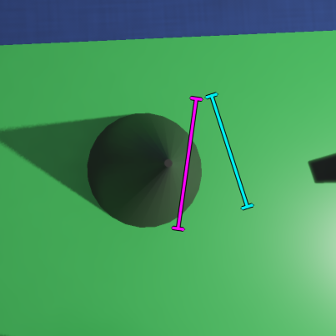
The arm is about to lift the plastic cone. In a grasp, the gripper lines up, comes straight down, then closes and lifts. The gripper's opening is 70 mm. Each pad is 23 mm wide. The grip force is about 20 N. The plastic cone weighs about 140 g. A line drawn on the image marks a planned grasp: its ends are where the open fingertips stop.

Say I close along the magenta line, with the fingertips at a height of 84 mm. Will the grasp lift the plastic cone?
No
